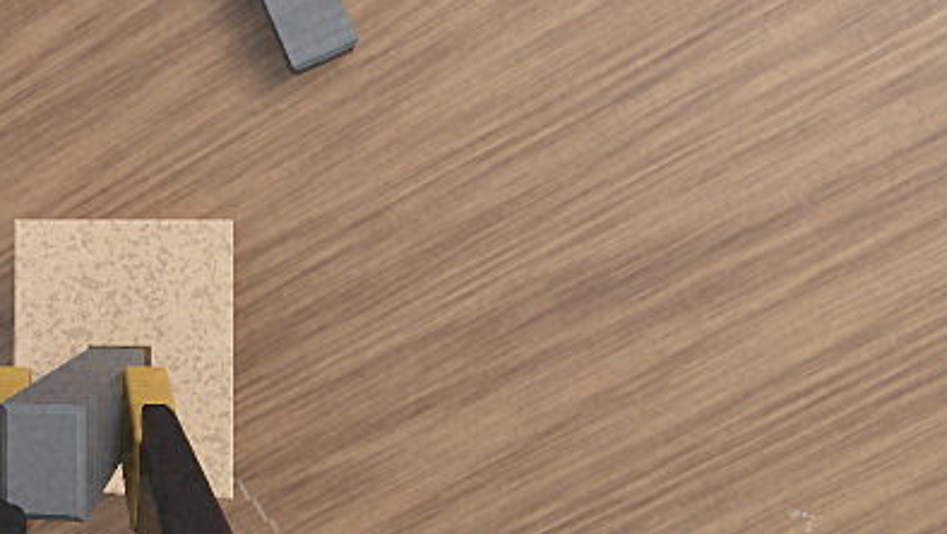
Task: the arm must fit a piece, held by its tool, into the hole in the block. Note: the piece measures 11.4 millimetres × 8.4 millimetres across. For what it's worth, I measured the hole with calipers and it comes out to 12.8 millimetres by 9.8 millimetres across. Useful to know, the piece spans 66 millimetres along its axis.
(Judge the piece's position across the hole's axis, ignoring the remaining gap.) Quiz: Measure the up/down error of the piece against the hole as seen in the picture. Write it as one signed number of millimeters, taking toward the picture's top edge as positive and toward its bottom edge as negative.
+0.7 mm
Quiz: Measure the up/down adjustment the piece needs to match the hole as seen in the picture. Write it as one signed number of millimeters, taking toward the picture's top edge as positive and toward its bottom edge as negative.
-0.7 mm
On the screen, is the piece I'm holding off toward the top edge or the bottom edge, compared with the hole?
top
